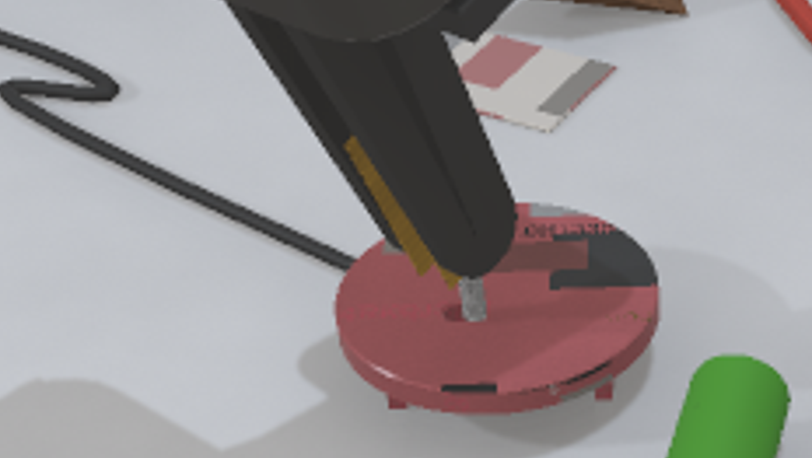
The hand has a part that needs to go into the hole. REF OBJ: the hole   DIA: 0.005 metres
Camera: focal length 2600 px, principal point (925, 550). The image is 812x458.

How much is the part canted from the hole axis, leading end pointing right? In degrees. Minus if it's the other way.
0.0
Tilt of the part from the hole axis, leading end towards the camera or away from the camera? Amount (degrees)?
Unclear from this view: probably between 18.0 degrees towards and 19.0 degrees away. A closer look or another angle would help.
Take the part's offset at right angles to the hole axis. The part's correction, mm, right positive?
-2.6 mm
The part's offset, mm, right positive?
2.6 mm
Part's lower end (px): (475, 316)
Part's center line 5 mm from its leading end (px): (472, 290)
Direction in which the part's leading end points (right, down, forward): [0.01, 0.79, 0.61]
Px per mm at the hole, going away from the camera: 3.6
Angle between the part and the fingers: 20.7 degrees
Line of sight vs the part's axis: 57.9 degrees
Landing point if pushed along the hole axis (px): (475, 317)
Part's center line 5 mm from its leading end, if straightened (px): (472, 291)
